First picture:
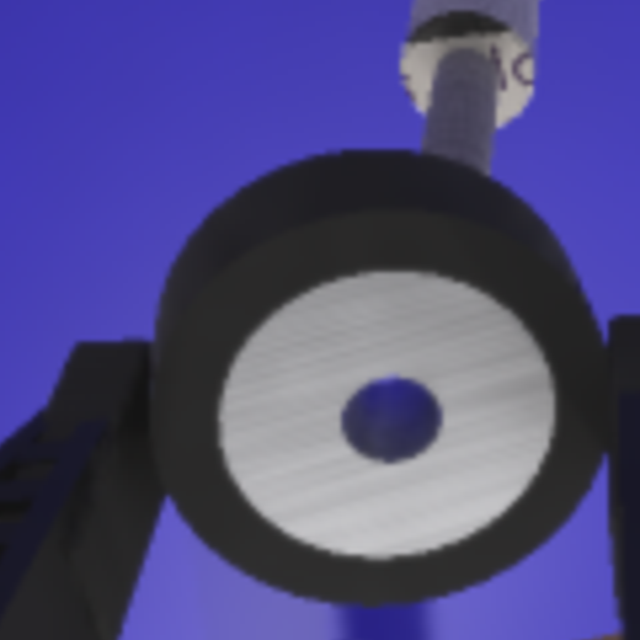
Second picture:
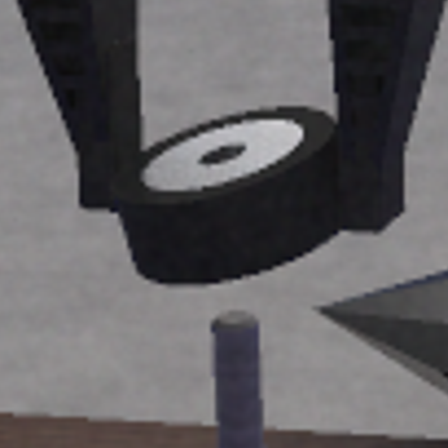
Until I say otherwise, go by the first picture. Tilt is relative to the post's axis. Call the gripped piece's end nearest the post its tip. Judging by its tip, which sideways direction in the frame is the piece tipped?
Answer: Left
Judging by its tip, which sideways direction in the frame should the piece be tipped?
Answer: Right
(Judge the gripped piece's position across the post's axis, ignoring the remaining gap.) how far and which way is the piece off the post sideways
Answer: 4 mm left
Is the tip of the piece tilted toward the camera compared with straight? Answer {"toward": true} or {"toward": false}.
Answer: {"toward": false}
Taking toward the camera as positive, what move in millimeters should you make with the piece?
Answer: -1 mm
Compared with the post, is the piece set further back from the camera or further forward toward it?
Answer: Further forward
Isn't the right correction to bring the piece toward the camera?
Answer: No
